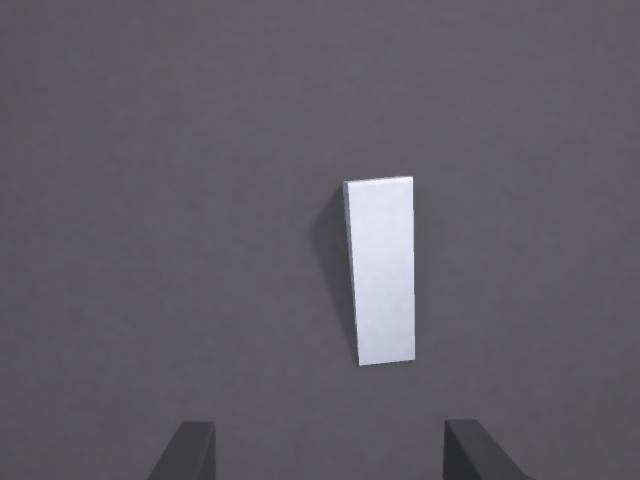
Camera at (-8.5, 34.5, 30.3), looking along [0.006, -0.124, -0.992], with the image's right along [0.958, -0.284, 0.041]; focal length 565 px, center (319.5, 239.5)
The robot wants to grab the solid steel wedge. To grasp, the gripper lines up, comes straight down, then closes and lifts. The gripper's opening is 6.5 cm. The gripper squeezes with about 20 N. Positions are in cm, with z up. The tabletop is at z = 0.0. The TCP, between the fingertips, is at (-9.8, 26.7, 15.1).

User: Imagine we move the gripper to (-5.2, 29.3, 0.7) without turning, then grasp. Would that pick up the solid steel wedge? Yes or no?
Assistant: Yes
